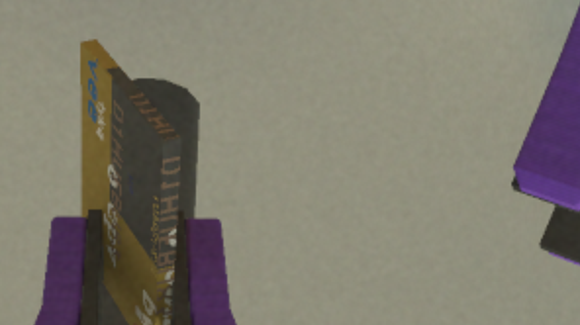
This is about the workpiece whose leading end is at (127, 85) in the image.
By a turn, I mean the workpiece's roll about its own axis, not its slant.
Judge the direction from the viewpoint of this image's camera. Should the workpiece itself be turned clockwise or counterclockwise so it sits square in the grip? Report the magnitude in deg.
clockwise, 23.6 deg
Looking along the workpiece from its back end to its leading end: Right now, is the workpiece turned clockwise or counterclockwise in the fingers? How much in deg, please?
clockwise, 23.6 deg
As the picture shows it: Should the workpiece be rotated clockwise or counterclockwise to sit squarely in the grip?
clockwise
